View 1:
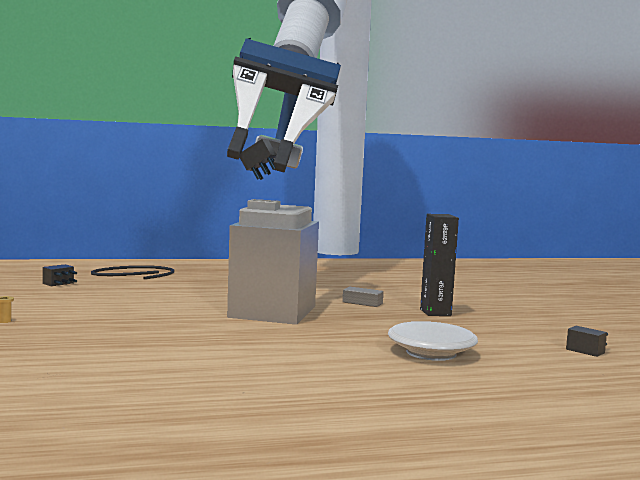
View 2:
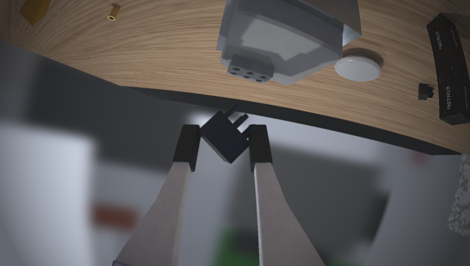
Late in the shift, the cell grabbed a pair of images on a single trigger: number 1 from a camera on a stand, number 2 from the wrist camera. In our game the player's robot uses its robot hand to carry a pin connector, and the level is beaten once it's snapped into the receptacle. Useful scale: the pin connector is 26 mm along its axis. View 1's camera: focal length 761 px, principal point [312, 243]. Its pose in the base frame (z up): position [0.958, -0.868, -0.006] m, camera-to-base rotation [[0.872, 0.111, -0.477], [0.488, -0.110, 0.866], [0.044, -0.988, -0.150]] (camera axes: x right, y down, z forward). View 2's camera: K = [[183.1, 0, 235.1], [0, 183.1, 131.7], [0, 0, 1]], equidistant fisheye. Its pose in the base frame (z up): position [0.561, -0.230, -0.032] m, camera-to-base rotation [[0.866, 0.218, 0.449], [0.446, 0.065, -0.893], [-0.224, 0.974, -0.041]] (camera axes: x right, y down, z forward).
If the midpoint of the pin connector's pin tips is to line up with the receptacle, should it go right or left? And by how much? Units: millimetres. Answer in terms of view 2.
Left, 3 mm
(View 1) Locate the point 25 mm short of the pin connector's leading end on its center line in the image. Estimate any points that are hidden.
[254, 148]
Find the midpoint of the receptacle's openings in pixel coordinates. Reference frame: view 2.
[248, 75]
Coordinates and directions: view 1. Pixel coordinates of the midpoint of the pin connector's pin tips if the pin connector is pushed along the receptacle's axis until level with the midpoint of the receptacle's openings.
[267, 201]
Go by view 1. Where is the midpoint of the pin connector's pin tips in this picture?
[268, 174]
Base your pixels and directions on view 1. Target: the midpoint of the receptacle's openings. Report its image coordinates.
[264, 200]
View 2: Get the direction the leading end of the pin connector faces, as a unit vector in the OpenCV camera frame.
[0.70, -0.67, 0.24]
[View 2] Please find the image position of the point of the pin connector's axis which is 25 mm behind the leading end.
[214, 145]
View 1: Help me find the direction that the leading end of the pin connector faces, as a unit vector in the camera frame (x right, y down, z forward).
[0.48, 0.87, -0.10]
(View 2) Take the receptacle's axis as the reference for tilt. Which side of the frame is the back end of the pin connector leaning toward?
Left
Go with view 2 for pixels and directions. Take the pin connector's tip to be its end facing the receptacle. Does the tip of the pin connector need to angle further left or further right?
Further left
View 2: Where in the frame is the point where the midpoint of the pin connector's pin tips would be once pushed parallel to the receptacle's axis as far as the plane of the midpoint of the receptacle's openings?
[252, 80]
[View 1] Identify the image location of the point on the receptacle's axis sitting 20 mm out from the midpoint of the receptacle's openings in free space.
[264, 177]
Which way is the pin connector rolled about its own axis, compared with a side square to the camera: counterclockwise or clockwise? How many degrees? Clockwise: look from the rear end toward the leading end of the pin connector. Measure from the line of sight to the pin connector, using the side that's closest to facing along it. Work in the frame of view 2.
Clockwise, 6°
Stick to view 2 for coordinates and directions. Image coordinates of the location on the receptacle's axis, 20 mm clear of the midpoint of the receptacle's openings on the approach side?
[240, 108]
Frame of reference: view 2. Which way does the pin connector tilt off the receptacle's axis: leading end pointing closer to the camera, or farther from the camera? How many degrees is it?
Farther, 15°
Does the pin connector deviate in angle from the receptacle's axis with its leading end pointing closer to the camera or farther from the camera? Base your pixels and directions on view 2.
Farther
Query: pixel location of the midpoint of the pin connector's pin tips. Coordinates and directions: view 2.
[244, 116]
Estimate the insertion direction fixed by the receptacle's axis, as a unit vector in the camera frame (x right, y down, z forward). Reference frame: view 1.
[-0.04, 0.99, 0.15]
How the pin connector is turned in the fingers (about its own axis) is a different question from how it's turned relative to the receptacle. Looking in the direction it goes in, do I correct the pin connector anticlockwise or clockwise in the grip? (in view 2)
anticlockwise
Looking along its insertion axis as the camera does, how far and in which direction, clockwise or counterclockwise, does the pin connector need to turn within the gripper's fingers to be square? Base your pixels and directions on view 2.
It needs to turn 21° counterclockwise in the fingers.
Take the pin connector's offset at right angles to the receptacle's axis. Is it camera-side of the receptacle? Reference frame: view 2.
No.
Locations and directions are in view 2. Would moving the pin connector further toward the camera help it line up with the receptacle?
Yes
